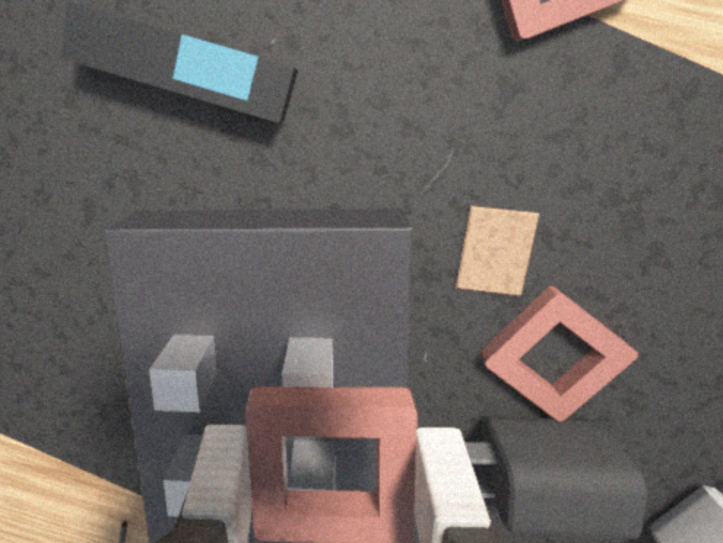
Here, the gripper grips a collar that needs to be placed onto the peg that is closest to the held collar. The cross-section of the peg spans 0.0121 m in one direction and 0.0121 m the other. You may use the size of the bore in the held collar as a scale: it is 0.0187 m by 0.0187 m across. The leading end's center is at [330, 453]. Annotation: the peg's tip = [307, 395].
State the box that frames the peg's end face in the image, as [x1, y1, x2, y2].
[282, 373, 332, 417]
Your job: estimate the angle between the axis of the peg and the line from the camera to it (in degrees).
39
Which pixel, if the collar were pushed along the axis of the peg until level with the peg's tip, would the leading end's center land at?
[332, 396]
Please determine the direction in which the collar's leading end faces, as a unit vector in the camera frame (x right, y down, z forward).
[0.06, -0.22, 0.97]
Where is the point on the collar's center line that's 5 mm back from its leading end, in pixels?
[331, 474]
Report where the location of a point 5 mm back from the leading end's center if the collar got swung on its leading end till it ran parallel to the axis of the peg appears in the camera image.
[330, 474]
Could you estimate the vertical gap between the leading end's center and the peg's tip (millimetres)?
17.3
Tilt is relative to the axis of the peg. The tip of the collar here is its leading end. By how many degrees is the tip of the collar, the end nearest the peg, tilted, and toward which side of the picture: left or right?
2° to the left
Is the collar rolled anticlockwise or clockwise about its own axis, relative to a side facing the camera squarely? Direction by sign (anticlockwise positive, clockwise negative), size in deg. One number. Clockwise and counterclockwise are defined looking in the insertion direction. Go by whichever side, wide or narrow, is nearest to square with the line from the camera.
0
